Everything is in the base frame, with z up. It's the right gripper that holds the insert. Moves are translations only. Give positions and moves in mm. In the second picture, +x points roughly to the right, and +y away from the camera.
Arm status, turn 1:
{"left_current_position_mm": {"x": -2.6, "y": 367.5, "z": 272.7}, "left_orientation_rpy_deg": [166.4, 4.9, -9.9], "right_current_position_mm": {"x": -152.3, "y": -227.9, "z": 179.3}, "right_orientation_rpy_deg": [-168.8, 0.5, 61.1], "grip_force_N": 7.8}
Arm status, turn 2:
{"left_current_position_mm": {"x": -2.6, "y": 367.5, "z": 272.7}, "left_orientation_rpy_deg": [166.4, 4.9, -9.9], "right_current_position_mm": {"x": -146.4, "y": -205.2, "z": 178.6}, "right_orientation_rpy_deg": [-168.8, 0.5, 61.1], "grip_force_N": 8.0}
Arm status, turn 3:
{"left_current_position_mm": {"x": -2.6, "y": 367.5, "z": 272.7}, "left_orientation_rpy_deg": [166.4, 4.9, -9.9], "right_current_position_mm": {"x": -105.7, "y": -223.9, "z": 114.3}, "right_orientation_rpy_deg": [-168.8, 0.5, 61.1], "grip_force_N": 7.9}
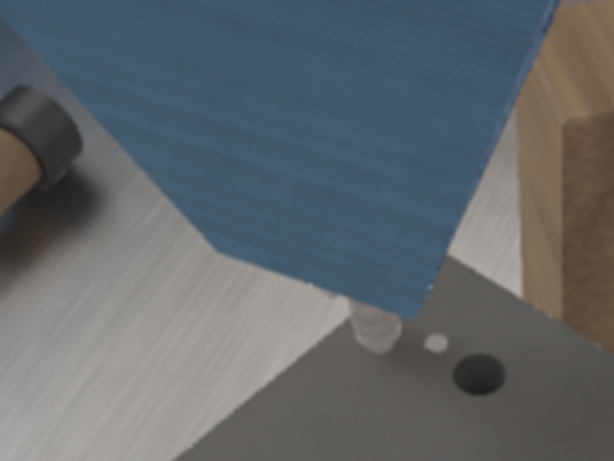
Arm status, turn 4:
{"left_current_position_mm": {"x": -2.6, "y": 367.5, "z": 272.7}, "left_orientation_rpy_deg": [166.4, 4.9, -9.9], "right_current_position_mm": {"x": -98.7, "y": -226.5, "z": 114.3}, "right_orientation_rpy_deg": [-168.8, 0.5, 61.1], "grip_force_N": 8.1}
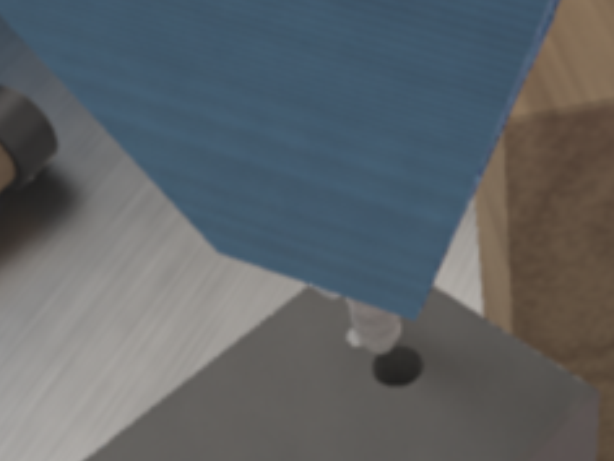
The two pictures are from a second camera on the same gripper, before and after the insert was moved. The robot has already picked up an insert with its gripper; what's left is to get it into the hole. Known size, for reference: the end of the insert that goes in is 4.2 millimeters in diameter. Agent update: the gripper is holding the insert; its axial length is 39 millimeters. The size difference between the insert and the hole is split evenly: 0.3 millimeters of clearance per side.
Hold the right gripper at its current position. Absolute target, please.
{"x": -98.7, "y": -226.5, "z": 114.3}

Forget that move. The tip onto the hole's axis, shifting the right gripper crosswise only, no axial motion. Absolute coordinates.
{"x": -97.6, "y": -229.3, "z": 114.3}
